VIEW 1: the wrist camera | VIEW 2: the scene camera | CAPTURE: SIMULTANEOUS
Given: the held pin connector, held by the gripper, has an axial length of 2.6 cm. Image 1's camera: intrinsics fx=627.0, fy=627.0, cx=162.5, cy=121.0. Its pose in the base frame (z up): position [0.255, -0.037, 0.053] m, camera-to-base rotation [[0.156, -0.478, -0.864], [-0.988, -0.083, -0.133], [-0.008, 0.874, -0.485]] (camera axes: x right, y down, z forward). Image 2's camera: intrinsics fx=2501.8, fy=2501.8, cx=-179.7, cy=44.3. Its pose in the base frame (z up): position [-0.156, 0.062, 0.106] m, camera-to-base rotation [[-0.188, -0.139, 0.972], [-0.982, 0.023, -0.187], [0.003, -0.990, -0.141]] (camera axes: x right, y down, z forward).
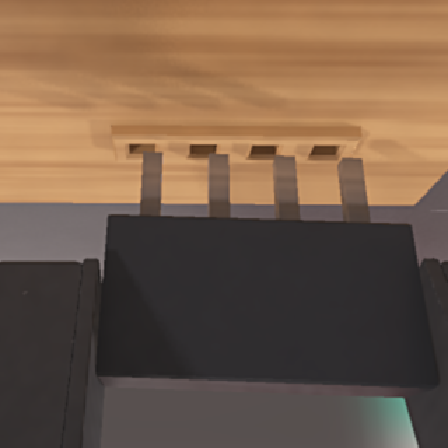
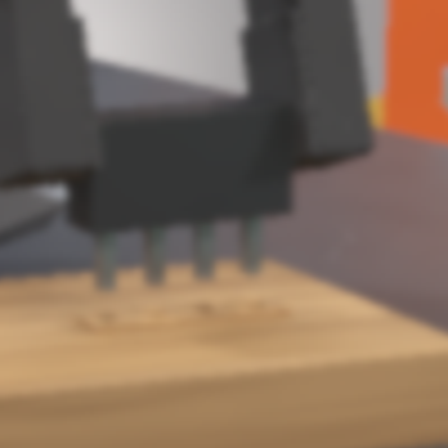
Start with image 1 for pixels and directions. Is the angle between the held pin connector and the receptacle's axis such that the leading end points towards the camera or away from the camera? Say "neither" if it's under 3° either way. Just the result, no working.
neither
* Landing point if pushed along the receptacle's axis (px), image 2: [178, 301]
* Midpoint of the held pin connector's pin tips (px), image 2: [179, 281]
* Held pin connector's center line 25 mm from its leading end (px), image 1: [259, 377]
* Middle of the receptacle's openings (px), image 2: [183, 308]

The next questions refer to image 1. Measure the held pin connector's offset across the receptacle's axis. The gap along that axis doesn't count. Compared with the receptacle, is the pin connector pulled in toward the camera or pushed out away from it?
Pulled in

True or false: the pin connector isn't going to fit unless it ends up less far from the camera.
False
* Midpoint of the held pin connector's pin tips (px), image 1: [251, 159]

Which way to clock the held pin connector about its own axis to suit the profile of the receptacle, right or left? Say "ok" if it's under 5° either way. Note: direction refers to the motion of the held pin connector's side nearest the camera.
ok
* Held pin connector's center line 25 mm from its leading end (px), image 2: [178, 114]
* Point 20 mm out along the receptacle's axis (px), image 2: [186, 174]

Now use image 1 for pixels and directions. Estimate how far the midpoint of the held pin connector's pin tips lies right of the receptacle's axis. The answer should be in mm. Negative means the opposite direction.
2
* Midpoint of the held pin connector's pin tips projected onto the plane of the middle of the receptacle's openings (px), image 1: [249, 137]
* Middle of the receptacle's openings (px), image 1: [233, 152]
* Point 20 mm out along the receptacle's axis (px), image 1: [241, 307]

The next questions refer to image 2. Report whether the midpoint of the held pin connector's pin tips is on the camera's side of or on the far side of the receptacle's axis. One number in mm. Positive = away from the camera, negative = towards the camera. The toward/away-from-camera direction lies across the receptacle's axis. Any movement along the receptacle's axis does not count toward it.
4
